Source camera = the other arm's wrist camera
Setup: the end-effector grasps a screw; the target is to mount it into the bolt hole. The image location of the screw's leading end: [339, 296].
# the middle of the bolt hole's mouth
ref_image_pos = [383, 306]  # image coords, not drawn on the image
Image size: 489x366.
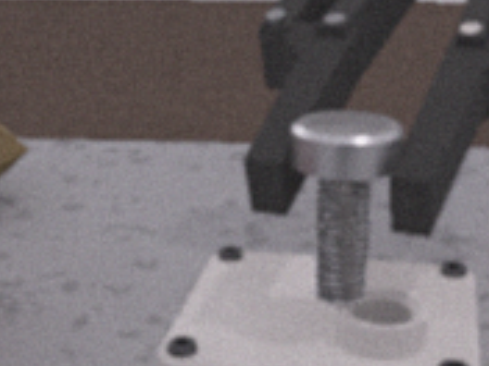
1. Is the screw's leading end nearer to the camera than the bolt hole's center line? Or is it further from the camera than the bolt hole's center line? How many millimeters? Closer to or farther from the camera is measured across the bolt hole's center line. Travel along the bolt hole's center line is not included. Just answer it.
Further, 3 mm

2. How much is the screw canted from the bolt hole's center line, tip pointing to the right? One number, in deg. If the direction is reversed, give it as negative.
0

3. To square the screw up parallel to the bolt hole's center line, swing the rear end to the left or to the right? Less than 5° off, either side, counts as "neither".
neither

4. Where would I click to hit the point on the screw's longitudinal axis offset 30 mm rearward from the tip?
[345, 164]

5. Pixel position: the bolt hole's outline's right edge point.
[414, 308]

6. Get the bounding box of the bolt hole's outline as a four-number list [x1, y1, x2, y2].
[351, 292, 414, 321]

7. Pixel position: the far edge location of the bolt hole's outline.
[383, 292]

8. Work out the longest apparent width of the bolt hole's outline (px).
63 px

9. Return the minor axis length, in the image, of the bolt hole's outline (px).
28 px

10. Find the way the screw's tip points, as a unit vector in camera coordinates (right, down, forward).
[-0.01, 0.90, 0.43]

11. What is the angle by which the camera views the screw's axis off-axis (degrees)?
65°

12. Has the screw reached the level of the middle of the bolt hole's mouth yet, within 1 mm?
Yes

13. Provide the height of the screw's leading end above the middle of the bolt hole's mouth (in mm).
0 mm
